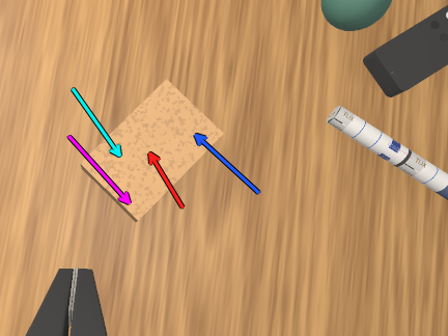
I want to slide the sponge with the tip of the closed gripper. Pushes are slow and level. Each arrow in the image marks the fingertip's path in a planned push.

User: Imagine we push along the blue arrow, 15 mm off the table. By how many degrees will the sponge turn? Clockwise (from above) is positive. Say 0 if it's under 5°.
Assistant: -16
